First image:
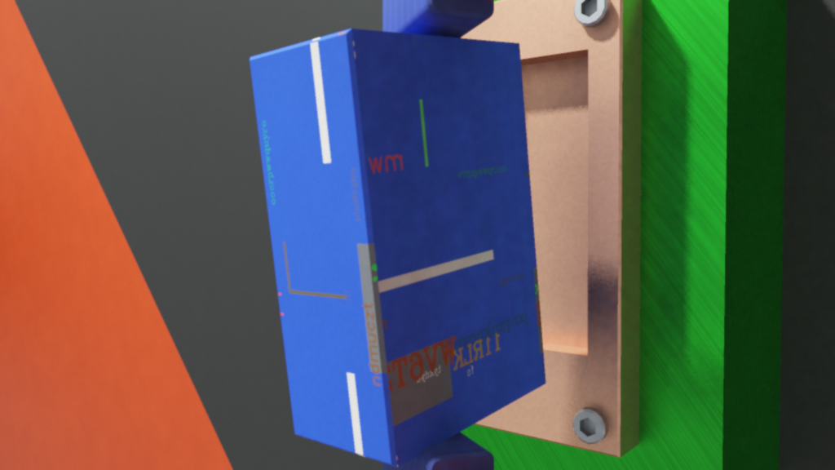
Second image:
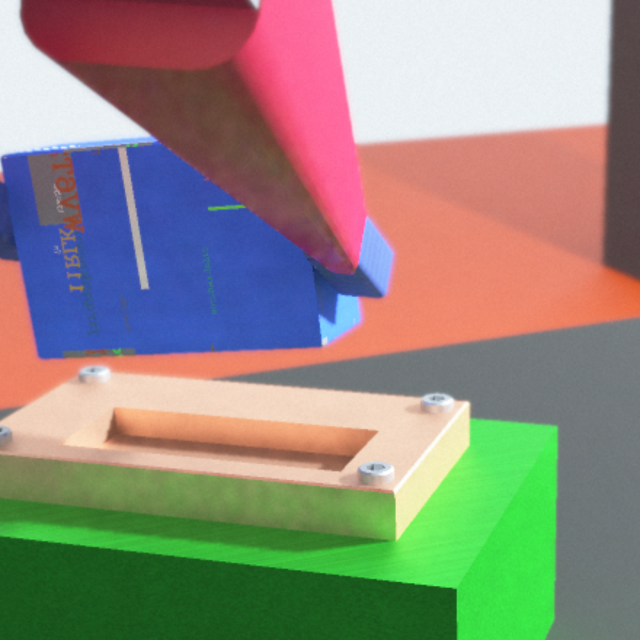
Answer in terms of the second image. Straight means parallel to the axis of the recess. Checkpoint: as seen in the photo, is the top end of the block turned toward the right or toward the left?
left

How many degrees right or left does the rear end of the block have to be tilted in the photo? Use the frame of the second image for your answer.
4° right.

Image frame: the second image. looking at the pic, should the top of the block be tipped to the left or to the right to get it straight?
right

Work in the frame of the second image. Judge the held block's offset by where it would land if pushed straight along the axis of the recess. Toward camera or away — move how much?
1 mm toward the camera.

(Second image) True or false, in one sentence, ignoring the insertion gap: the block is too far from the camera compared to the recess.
True, it is too far from the camera.

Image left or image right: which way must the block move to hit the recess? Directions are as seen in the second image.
Image right

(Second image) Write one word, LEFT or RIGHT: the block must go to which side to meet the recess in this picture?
RIGHT

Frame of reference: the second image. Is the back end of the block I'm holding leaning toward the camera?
No.

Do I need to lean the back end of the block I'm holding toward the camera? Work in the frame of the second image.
Yes.
